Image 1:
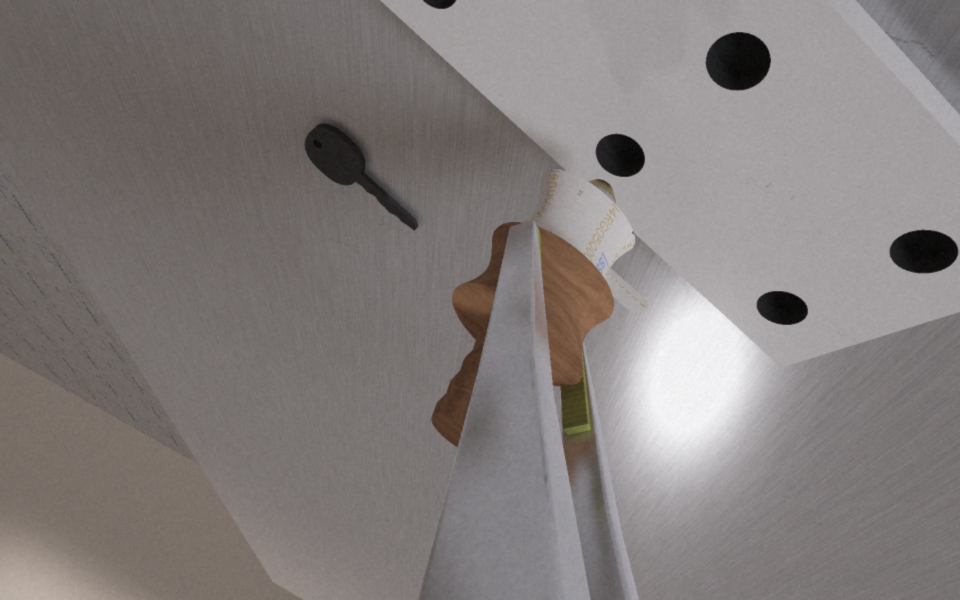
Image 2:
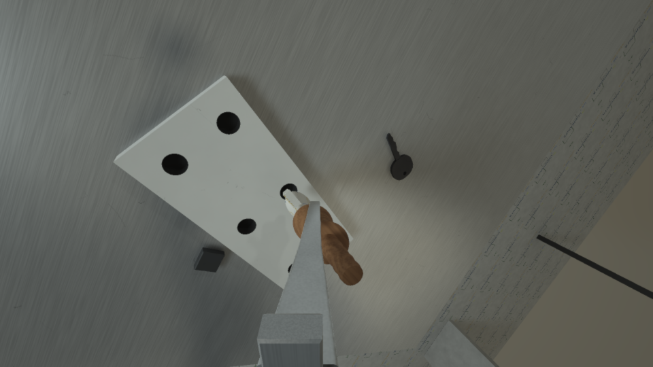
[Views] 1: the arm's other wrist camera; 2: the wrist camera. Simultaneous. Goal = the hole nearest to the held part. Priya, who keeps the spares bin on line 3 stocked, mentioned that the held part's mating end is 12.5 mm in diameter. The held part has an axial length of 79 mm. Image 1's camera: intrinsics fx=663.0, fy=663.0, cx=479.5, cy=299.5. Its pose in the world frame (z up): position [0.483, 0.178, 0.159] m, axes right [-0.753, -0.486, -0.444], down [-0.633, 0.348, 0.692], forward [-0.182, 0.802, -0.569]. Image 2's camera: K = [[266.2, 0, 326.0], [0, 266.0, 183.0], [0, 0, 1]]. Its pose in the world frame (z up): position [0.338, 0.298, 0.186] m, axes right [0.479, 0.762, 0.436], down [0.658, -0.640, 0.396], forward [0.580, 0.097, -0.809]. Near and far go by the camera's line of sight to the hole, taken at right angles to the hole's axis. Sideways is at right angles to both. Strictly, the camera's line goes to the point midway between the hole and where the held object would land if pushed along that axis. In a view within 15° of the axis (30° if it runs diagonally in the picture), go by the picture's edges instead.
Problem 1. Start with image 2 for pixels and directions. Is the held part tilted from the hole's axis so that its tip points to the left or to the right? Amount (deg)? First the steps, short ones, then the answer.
Tip at x=295, y=201
50 mm back along its center line: x=326, y=240
If it were straight, that would be at x=326, y=240
The difference has a component of 0.0 px to the left
At about 1.79 px/mm, that's 0.0 / 1.79 = 0.0 mm
Its rear end leans asin(0.0 / 50) = 0° that way
Answer: 0°
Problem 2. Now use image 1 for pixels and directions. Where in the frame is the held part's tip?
x=600, y=190
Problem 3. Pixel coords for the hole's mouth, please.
x=619, y=155
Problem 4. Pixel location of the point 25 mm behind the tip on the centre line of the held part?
x=564, y=252
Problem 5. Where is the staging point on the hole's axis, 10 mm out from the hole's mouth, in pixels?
x=607, y=177
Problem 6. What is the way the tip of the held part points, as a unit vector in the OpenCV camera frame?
[0.44, -0.69, 0.57]
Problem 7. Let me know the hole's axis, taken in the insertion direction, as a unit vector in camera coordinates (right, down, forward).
[0.44, -0.69, 0.57]
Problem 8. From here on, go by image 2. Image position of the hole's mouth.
x=288, y=191
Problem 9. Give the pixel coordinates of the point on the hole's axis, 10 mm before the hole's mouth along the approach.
x=293, y=197
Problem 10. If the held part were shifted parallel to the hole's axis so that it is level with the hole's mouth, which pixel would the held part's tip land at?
x=288, y=191
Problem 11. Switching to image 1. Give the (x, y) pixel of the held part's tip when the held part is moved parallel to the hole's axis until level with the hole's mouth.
x=619, y=155
